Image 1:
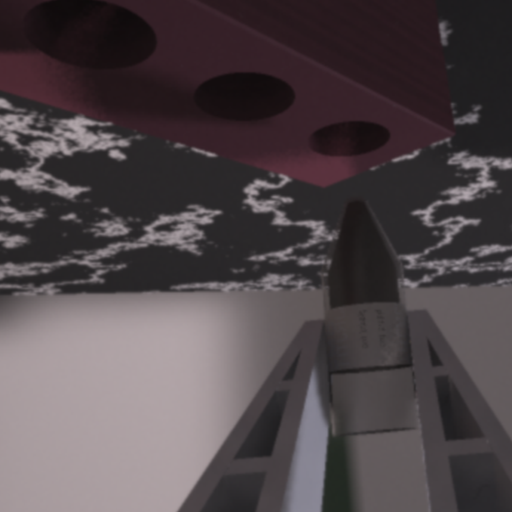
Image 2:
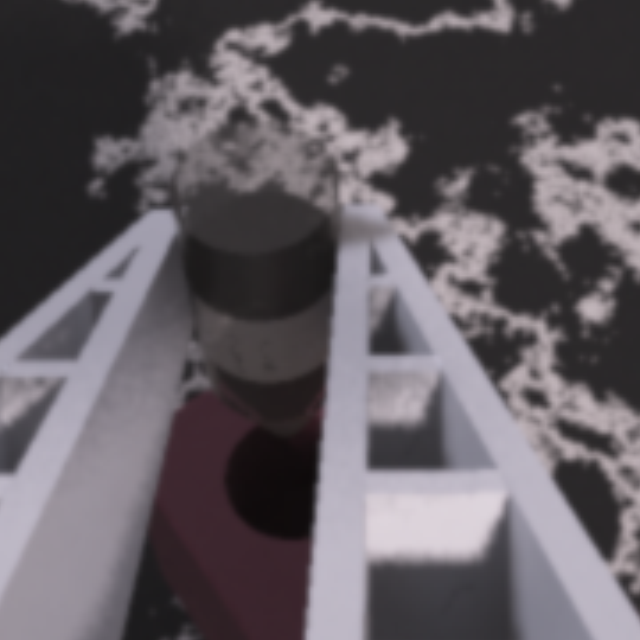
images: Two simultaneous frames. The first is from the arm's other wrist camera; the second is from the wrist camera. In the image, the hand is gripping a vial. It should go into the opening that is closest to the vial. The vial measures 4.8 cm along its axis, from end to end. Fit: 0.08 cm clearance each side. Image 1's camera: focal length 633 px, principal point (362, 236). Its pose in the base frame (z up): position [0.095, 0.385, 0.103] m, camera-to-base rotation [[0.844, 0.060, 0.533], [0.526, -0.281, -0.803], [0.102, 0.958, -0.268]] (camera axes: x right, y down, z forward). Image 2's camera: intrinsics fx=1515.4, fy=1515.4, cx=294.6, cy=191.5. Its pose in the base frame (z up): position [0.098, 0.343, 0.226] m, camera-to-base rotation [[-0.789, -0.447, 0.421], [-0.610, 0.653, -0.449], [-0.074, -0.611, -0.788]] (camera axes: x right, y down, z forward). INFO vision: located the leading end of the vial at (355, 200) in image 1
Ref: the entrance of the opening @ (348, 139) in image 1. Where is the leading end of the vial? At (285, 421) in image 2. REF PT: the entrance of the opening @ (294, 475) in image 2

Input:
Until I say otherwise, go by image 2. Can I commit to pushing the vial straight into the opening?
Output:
Yes. It's lined up and straight, so guide it straight in.
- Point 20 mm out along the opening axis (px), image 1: (357, 225)
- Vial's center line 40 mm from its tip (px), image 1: (372, 388)
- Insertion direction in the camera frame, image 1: [-0.10, -0.96, 0.27]
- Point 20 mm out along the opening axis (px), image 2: (281, 399)
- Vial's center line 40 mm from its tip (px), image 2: (260, 233)
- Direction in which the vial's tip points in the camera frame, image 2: [0.06, 0.61, 0.79]
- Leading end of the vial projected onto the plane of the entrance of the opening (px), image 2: (293, 473)
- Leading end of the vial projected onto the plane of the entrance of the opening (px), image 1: (349, 140)
